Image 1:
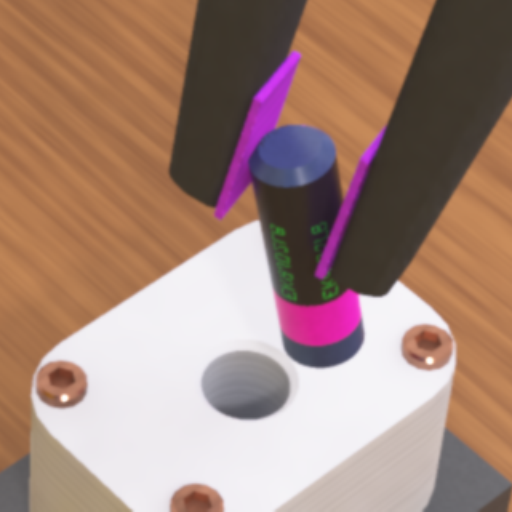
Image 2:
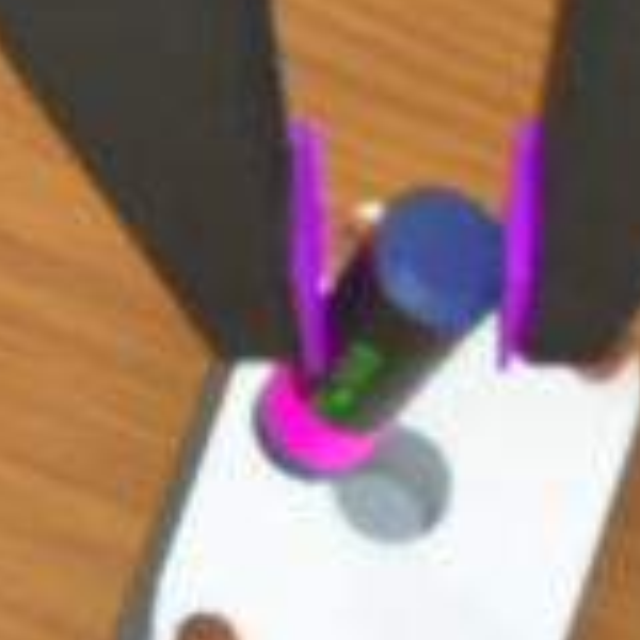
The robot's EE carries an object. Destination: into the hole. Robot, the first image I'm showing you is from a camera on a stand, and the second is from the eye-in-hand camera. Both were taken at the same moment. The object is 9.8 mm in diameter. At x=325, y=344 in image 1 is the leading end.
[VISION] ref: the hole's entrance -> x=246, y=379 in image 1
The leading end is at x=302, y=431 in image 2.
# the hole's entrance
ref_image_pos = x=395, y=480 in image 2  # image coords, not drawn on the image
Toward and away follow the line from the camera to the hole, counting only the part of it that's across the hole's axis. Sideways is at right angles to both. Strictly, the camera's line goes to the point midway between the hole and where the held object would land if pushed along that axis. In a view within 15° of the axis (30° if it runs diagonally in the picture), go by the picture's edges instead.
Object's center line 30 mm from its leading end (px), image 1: x=293, y=164
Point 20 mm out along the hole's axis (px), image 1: x=256, y=270
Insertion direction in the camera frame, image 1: [-0.02, 0.72, 0.69]
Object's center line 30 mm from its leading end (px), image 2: x=435, y=266
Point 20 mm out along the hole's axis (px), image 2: x=435, y=407
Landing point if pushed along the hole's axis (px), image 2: x=287, y=476
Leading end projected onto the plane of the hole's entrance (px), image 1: x=316, y=412

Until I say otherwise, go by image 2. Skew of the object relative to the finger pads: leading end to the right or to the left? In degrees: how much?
Left, 20°

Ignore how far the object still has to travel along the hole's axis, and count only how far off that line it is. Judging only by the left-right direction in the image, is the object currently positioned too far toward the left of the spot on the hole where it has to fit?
Yes

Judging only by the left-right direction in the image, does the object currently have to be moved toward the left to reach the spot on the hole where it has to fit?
No

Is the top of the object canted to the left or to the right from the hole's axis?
Right

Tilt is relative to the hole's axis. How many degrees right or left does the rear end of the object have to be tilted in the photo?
8° left.

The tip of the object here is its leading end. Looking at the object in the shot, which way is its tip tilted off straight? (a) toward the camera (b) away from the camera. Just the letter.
a

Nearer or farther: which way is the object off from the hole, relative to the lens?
Nearer

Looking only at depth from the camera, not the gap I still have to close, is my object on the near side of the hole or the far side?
It's on the near side.

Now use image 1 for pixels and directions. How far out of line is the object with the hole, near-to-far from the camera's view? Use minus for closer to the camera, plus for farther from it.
-4 mm

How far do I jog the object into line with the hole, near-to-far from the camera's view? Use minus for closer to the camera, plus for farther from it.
+4 mm
